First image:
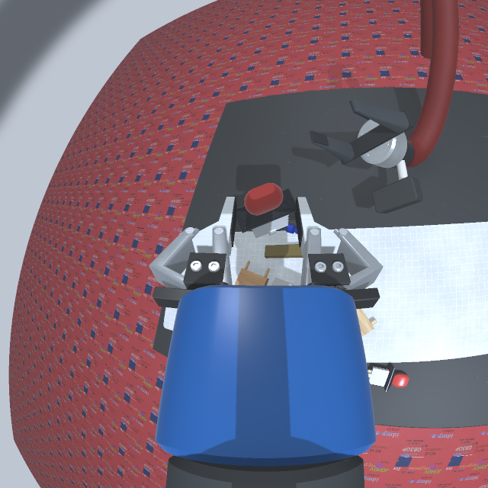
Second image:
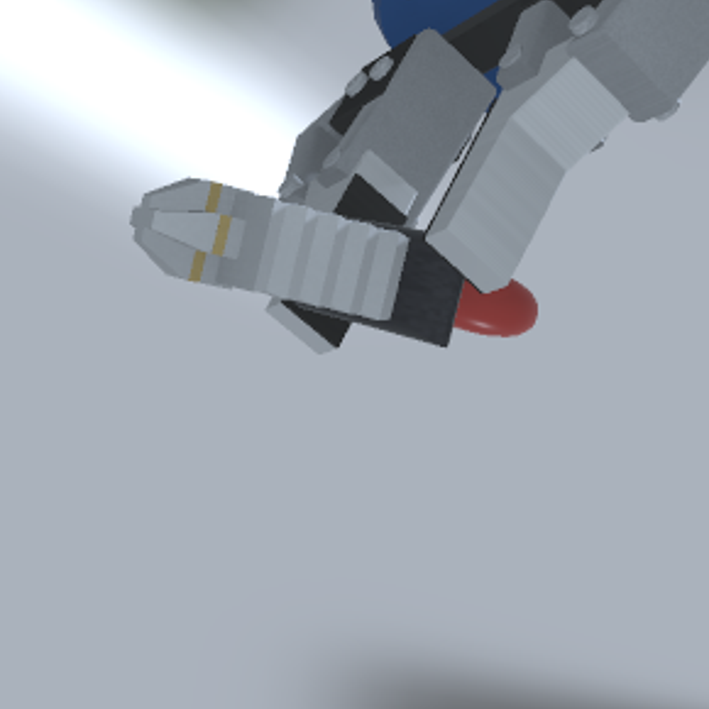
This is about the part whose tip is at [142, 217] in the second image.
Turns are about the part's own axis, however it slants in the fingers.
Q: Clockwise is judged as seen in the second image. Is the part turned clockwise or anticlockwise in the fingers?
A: Clockwise
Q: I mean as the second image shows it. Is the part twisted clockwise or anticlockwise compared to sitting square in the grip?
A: Clockwise
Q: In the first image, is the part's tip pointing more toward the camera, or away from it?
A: Away
